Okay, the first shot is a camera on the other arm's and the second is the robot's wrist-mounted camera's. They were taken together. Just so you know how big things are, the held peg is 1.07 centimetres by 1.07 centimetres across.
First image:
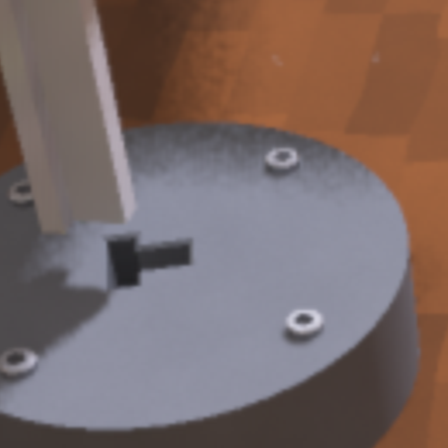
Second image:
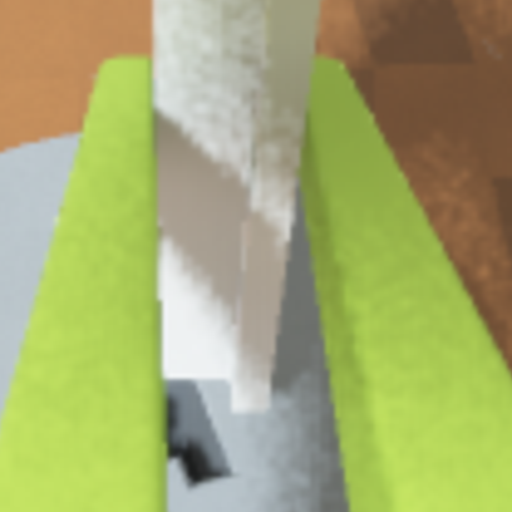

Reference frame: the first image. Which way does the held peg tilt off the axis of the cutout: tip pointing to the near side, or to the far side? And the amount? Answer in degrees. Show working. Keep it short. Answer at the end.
Tip at (94, 214)
30 mm back along its center line: (48, 9)
If it were straight, that would be at (43, 14)
The difference has a component of 4.4 px to the far side
At about 3.95 px/mm, that's 4.4 / 3.95 = 1.1 mm
Its rear end leans asin(1.1 / 30) = 2° that way, so its tip points to the near side
Final answer: 2 degrees to the near side
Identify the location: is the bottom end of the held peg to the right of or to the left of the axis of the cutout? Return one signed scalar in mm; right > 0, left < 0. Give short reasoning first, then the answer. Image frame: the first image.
Tip at (94, 214), cutout at (147, 257)
Gap along the axis ≈ 9.1 mm
Pushed straight in, it lands at (108, 268)
Its miss has a component of 41.2 px left
Scale that way ≈ 7.28 px/mm
Offset = 41.2 / 7.28 = 5.7 mm
Final answer: -5.7
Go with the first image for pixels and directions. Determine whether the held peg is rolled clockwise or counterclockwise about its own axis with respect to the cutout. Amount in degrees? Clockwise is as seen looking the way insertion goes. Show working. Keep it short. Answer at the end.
Across its tip, its midline runs from (56, 211) to (131, 217)
Matched to the cutout, that would run from (54, 219) to (133, 210)
So it's rolled about 19° clockwise
Final answer: 19 degrees clockwise
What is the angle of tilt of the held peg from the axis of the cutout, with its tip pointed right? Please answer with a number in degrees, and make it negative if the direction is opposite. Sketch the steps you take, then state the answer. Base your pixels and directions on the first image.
Tip at (94, 214)
30 mm back along its center line: (48, 9)
If it were straight, that would be at (43, 14)
The difference has a component of 6.4 px right
At about 8.24 px/mm, that's 6.4 / 8.24 = 0.8 mm
Its rear end leans asin(0.8 / 30) = 2° that way, so its tip points left
Final answer: -2
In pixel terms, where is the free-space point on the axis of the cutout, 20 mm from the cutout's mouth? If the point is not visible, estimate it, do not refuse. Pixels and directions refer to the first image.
(118, 135)
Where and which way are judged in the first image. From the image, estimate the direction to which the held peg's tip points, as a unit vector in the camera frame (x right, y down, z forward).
[0.02, 0.73, 0.68]
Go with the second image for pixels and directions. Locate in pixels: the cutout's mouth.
(154, 434)
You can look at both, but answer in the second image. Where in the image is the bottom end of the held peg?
(206, 359)
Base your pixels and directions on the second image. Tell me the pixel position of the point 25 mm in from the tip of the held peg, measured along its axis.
(216, 225)
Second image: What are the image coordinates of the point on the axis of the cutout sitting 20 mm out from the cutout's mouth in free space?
(157, 330)
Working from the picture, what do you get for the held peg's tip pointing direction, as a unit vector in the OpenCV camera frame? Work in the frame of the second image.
[0.00, 0.58, 0.81]
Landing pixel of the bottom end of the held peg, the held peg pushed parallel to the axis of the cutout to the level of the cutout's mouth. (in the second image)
(203, 405)
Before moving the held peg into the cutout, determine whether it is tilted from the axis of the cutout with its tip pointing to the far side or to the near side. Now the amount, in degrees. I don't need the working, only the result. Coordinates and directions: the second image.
3 degrees to the far side
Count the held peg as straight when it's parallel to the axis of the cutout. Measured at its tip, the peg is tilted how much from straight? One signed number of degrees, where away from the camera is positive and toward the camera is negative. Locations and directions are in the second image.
+3°
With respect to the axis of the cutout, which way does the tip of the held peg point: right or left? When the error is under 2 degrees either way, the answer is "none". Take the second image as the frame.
none
